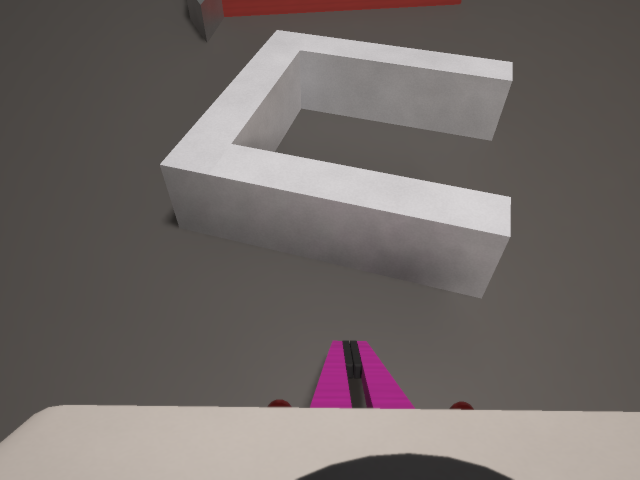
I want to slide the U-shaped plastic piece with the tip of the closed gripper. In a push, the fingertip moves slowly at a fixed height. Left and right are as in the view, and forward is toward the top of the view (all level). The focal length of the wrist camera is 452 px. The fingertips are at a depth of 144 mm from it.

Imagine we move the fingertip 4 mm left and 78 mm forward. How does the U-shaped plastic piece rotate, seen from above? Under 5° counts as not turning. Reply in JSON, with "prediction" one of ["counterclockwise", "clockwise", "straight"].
{"prediction": "straight"}

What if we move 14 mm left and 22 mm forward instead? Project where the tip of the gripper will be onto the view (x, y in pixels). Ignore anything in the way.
[306, 290]

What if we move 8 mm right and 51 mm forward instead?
[364, 231]
